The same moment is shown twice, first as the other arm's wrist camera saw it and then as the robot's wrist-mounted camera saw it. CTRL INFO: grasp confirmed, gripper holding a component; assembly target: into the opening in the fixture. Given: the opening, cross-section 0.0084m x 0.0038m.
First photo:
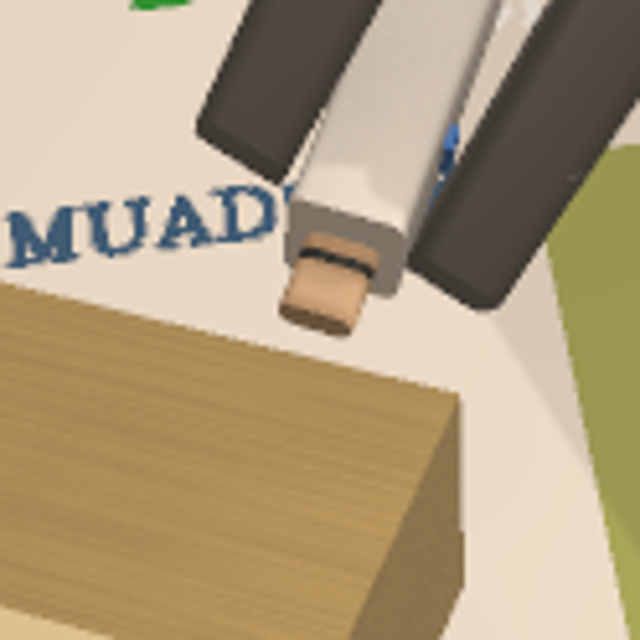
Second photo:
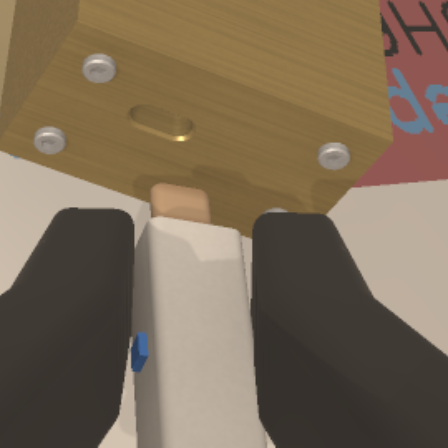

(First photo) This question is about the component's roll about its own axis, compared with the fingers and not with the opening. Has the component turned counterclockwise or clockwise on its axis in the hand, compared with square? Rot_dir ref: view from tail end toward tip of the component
Clockwise
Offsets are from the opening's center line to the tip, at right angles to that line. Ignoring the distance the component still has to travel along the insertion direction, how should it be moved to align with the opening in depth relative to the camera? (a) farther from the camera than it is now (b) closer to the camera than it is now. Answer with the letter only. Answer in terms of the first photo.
a
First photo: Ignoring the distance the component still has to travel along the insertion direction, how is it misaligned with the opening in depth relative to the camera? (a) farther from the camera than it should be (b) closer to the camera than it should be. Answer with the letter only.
b
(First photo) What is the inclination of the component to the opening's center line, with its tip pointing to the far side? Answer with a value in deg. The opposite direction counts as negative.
2
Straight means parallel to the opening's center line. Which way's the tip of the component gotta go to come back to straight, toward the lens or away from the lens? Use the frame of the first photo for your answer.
Toward
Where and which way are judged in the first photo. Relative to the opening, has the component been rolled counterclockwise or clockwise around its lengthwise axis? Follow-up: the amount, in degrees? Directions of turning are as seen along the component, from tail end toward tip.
Counterclockwise, 9 deg
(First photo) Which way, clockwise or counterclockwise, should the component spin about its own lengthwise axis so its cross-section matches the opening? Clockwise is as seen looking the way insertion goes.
Clockwise
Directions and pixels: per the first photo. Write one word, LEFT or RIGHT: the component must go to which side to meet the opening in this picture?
RIGHT
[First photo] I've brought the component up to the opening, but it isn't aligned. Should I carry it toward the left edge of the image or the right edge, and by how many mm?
The right edge, 2.4 mm
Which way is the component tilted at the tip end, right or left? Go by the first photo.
Right
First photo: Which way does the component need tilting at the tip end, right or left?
Left
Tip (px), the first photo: (315, 321)
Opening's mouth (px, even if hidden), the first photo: (286, 436)
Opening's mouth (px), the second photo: (161, 123)
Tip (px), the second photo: (179, 193)
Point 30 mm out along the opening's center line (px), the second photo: (153, 319)
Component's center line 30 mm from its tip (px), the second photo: (197, 405)
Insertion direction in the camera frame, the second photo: [0.04, -0.68, 0.73]
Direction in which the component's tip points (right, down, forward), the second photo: [-0.05, -0.66, 0.75]
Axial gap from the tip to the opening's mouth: 12.2 mm
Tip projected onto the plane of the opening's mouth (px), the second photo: (181, 119)
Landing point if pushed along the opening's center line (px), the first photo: (265, 417)
